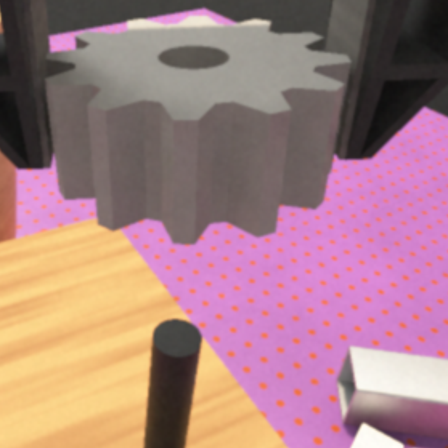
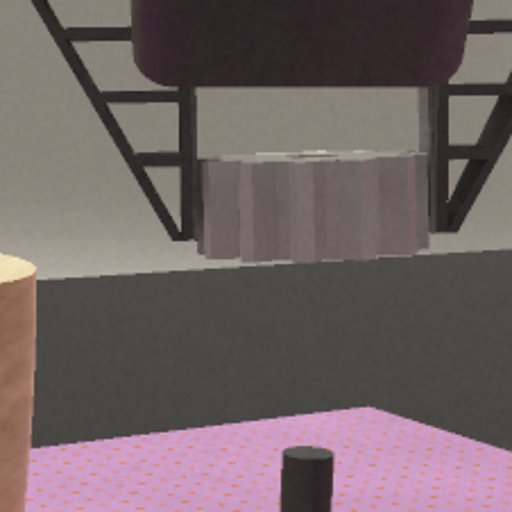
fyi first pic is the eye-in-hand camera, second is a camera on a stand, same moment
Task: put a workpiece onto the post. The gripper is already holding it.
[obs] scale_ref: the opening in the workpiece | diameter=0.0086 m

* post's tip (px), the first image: [177, 336]
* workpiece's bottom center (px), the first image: [191, 164]
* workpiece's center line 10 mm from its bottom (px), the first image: [192, 93]
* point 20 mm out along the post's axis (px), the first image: [188, 240]
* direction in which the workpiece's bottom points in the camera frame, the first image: [0.03, 0.83, 0.56]
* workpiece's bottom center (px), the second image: [313, 251]
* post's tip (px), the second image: [308, 452]
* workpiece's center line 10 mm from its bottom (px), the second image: [312, 186]
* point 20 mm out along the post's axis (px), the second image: [314, 321]
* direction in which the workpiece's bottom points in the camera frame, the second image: [0.03, 1.00, -0.05]
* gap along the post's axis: 30.3 mm
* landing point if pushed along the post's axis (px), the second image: [304, 447]
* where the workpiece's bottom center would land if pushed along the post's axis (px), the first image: [173, 321]
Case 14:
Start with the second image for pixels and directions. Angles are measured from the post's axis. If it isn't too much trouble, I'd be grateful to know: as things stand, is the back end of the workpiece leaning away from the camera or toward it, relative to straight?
Away
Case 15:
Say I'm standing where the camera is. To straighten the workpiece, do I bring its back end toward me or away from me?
Toward
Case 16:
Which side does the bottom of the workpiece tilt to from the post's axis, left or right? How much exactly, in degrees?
4° right
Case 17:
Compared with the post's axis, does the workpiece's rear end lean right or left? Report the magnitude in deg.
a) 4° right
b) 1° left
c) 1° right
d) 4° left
d
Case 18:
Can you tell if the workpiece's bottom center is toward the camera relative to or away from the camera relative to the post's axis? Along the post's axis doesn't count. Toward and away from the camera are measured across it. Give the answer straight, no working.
away
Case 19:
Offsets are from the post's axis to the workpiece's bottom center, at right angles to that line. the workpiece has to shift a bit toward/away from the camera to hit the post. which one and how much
toward, 3.2 mm
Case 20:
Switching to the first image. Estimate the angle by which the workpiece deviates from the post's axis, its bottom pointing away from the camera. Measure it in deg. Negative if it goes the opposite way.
-2
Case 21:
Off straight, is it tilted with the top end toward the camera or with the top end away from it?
Top away
